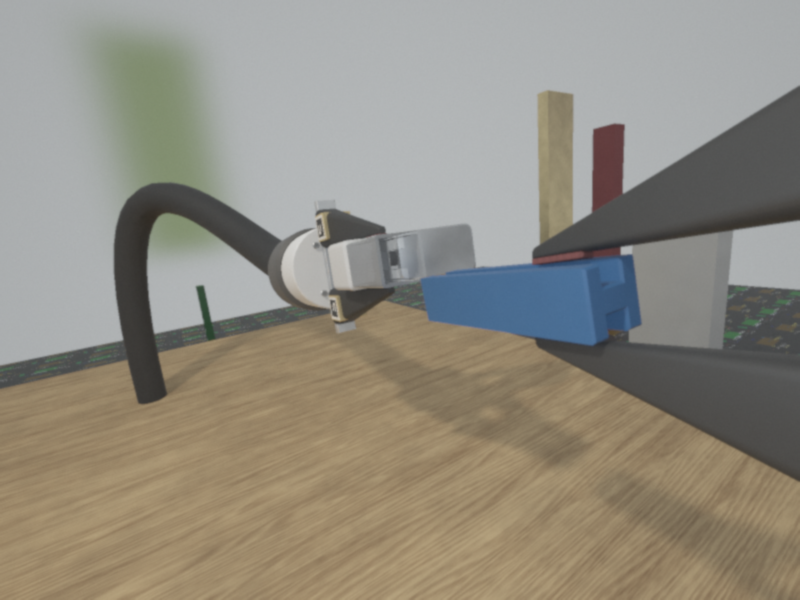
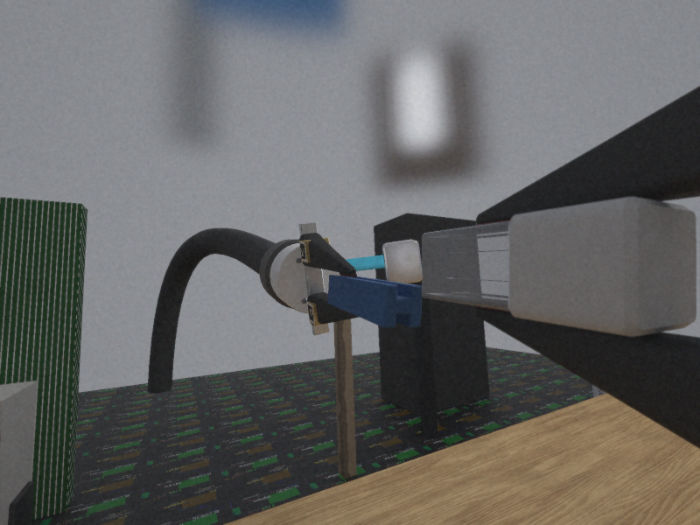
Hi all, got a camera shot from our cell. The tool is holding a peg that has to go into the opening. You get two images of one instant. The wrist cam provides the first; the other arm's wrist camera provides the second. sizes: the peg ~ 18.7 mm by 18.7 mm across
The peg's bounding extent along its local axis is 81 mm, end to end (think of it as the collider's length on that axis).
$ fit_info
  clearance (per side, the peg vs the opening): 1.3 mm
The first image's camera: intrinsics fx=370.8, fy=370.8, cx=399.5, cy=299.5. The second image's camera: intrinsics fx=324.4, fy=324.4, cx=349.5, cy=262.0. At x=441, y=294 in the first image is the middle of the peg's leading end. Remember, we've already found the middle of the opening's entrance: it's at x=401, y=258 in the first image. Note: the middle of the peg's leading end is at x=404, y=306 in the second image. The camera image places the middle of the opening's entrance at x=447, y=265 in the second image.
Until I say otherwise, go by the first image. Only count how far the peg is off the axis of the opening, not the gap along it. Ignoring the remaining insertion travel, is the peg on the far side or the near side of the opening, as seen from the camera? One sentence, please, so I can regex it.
It is on the far side.
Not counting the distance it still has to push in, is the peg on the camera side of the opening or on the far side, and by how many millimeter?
On the far side, 8.4 mm.
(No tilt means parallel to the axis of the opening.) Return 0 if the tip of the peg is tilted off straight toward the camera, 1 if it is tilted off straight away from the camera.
1
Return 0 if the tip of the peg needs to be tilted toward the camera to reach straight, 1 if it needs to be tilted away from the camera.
0
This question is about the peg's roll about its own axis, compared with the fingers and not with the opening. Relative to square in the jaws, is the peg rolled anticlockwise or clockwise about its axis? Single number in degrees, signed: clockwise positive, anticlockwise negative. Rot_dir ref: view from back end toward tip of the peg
-12
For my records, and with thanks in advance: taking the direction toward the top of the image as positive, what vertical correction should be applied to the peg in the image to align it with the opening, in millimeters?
+17.3 mm
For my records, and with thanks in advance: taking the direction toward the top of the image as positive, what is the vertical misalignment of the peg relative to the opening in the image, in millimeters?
-17.3 mm
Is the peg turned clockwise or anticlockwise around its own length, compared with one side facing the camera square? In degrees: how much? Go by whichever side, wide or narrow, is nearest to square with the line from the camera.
Anticlockwise, 14°
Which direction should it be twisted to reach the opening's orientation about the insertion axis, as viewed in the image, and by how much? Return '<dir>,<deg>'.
clockwise,3
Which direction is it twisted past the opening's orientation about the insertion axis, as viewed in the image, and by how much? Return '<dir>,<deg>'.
counterclockwise,3
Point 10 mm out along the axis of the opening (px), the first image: x=412, y=257
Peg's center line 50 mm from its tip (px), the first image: x=524, y=296
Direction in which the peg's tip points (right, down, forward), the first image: [-0.42, -0.02, 0.91]
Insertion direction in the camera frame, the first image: [-0.48, -0.04, 0.88]
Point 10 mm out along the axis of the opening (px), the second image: x=430, y=265
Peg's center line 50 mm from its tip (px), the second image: x=359, y=294
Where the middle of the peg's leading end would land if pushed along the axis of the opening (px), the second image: x=434, y=312
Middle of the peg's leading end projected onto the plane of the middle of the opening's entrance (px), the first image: x=418, y=293
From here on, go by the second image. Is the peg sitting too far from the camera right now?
No
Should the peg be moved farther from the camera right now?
Yes
